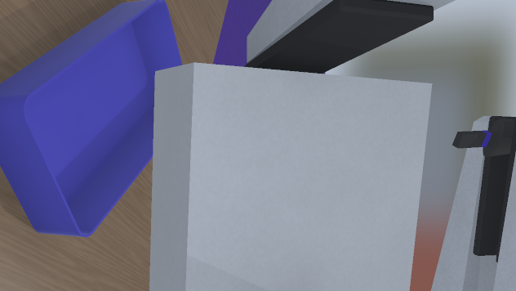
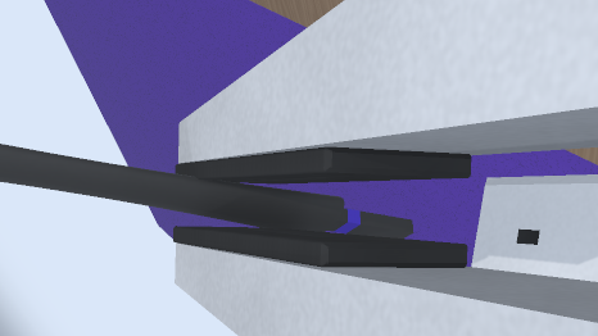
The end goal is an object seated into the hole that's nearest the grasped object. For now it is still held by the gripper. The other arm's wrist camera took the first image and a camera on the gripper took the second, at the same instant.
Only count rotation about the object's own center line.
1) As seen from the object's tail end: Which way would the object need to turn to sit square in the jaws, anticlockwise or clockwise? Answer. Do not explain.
Clockwise
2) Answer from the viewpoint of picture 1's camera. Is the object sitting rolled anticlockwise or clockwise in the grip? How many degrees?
Clockwise, 22°
